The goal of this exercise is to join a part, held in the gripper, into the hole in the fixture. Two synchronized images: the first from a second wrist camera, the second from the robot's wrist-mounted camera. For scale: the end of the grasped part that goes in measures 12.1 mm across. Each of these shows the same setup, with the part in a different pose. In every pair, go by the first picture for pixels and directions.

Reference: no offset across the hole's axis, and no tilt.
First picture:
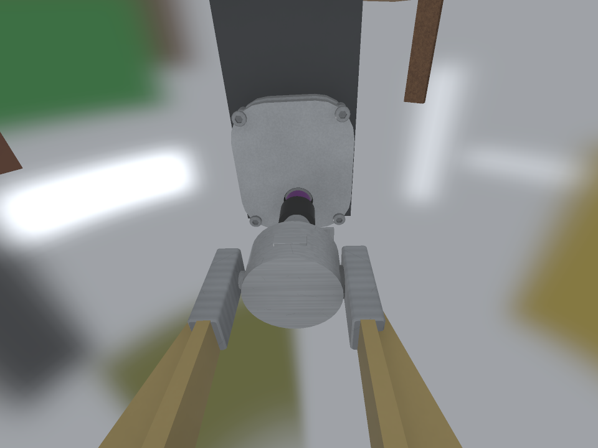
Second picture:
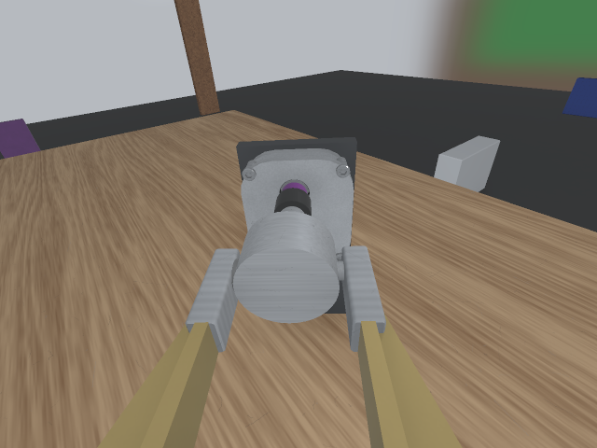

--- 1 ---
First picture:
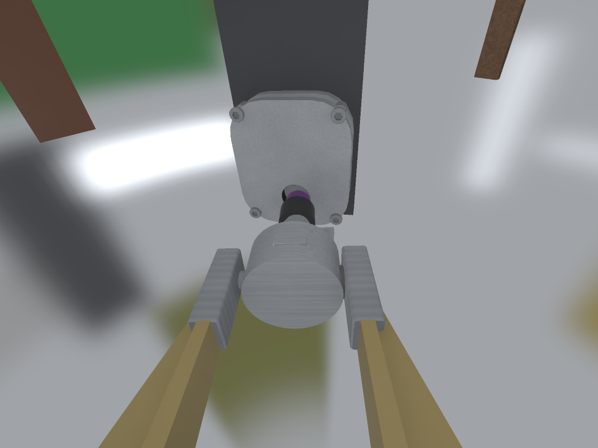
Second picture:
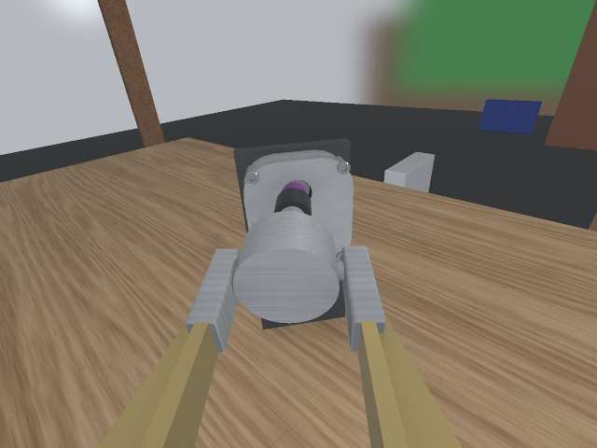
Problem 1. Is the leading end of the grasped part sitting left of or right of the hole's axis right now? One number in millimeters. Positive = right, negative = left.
1.8
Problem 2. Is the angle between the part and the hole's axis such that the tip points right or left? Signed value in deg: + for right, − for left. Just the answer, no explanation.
-8
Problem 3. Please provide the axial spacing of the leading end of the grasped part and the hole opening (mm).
1.3

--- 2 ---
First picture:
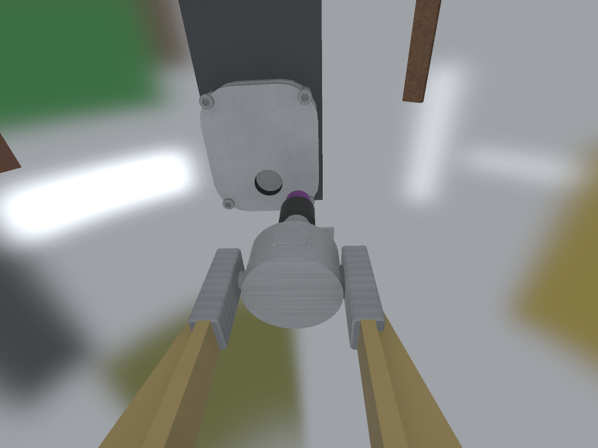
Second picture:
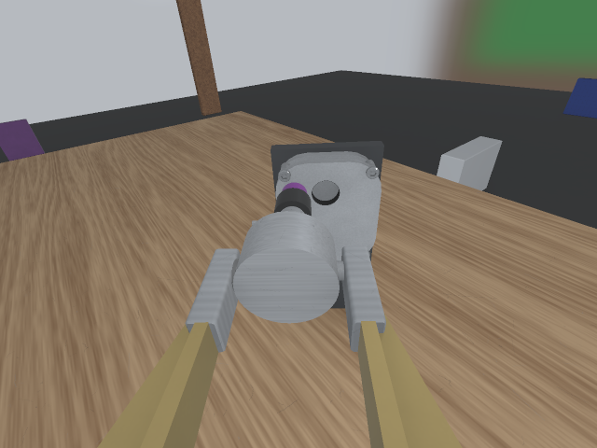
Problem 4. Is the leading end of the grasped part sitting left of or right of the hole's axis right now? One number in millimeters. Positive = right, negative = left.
16.0
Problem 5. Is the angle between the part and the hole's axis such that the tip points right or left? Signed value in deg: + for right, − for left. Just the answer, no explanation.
0
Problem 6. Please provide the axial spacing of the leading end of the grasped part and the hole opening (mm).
9.2
